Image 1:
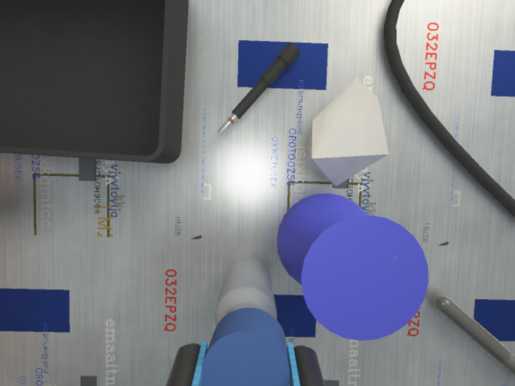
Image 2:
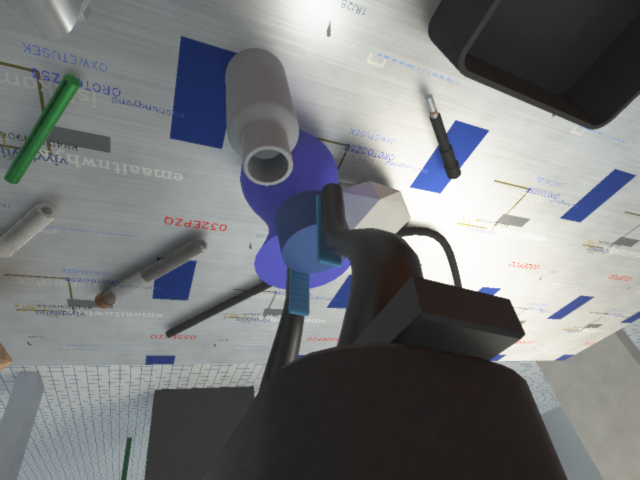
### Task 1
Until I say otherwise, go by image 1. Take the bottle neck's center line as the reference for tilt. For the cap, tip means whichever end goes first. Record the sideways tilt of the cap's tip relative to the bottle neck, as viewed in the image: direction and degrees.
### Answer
Right, 3°
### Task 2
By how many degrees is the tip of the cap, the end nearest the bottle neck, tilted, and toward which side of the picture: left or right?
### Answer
3° to the right
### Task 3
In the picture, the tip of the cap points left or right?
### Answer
right
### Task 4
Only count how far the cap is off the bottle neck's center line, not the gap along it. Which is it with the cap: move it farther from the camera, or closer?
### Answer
Move it farther from the camera, 12 mm.
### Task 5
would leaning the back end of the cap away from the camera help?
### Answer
yes
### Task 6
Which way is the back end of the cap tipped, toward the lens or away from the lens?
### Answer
Toward the lens
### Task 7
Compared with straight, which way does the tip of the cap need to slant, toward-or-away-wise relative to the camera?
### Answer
Toward the camera
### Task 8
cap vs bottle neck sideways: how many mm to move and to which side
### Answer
2 mm, left
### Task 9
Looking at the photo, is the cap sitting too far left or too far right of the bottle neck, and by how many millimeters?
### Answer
Too far right, 2 mm
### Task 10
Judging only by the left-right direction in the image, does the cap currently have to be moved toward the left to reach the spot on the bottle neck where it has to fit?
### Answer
Yes
